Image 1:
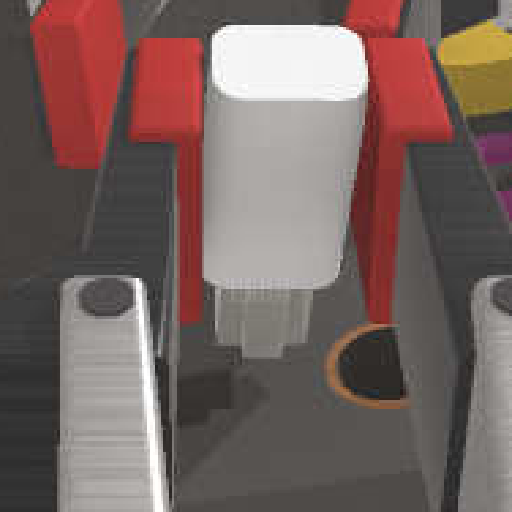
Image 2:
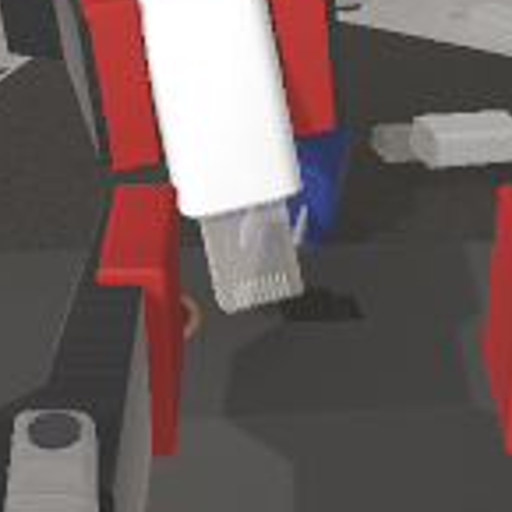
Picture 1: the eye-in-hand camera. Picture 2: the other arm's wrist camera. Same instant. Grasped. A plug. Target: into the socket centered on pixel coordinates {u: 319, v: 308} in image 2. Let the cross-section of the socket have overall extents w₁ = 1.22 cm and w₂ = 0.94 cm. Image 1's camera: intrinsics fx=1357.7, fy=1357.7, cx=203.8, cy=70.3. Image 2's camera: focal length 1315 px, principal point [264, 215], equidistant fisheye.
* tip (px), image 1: [259, 324]
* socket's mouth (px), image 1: [186, 394]
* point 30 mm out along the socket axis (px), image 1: [135, 208]
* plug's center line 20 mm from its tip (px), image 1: [270, 225]
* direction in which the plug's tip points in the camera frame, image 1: [-0.04, 0.73, 0.69]
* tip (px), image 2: [259, 297]
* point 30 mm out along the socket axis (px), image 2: [344, 126]
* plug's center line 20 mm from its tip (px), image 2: [232, 164]
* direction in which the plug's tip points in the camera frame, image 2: [0.19, 0.94, 0.27]
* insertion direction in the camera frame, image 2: [-0.10, 0.88, 0.47]
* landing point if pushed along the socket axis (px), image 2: [256, 329]
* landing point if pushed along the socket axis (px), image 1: [266, 355]
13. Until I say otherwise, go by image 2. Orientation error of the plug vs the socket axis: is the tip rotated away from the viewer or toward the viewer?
toward
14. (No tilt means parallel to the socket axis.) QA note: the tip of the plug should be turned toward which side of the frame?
Left
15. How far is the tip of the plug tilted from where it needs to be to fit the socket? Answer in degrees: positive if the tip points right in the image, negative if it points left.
+17°
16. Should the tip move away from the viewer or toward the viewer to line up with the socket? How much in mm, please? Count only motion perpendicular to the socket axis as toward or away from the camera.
away, 8 mm
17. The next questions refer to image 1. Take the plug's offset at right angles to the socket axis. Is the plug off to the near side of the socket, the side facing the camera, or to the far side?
far
